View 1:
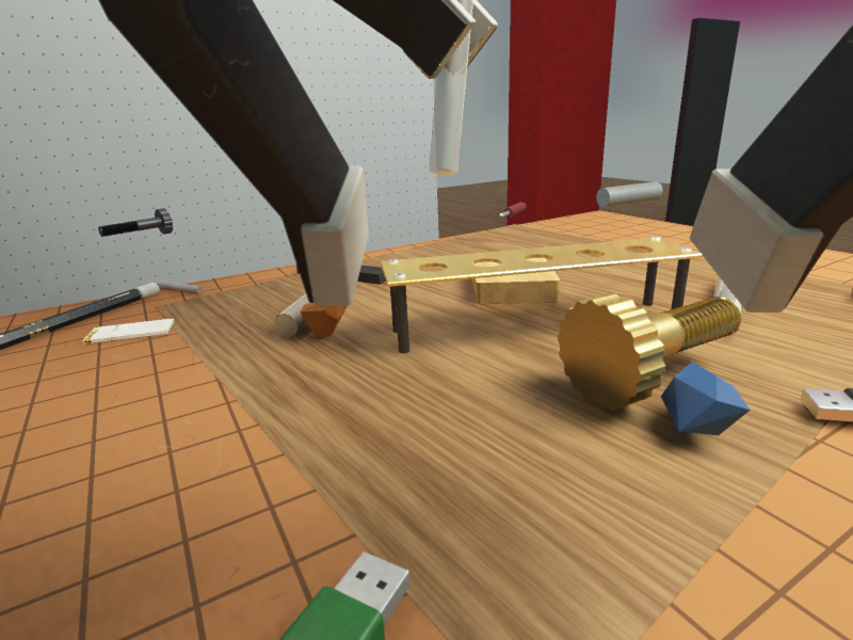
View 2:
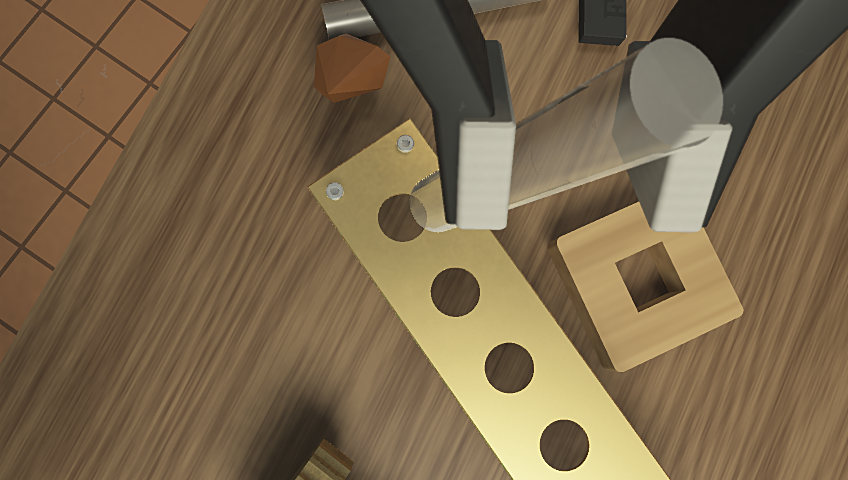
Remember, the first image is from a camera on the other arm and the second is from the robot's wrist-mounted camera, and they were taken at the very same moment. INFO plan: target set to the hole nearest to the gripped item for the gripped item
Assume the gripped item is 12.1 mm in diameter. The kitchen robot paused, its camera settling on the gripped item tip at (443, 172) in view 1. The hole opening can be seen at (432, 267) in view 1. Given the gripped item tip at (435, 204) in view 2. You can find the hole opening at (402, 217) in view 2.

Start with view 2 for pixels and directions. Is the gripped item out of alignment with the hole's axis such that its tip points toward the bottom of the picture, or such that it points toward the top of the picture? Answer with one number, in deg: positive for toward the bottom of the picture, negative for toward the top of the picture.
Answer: -1
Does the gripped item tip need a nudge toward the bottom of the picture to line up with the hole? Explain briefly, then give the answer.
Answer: Tip at (435, 204), hole at (402, 217)
Gap along the axis ≈ 39.9 mm
Pushed straight in, it lands at (423, 231)
Its miss has a component of 13.4 px toward the bottom of the picture
Scale that way ≈ 3.65 px/mm
Offset = 13.4 / 3.65 = 3.7 mm
Answer: No
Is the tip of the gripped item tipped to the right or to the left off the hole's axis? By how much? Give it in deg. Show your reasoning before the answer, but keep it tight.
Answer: Tip at (435, 204)
50 mm back along its center line: (555, 149)
If it were straight, that would be at (463, 139)
The difference has a component of 94.4 px to the right
At about 7.01 px/mm, that's 94.4 / 7.01 = 13.5 mm
Its top leans asin(13.5 / 50) = 16° that way, so its tip points to the left
Answer: Left, 16 degrees
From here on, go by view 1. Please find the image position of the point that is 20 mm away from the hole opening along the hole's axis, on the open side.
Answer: (431, 222)
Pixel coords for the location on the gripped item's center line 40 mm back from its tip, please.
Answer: (451, 72)
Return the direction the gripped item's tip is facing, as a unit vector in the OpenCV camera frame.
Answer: [-0.09, 0.99, 0.14]
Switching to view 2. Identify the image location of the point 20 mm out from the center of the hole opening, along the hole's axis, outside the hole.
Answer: (404, 204)
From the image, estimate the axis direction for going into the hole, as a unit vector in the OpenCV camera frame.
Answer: [-0.06, 0.13, 0.99]
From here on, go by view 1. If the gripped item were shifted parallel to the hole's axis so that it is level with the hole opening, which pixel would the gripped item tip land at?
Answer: (445, 264)
